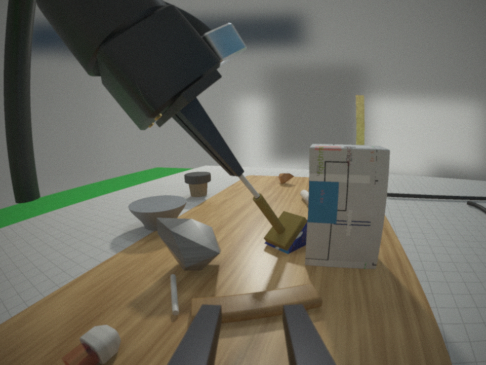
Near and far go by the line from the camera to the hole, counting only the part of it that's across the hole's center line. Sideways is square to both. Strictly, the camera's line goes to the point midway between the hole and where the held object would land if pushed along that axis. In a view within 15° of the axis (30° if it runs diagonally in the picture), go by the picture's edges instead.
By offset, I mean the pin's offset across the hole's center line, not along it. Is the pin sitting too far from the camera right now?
No

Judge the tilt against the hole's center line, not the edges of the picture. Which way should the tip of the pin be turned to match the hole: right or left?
Left

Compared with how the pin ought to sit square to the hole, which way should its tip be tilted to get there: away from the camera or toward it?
Away from the camera

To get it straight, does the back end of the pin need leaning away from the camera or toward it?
Toward the camera
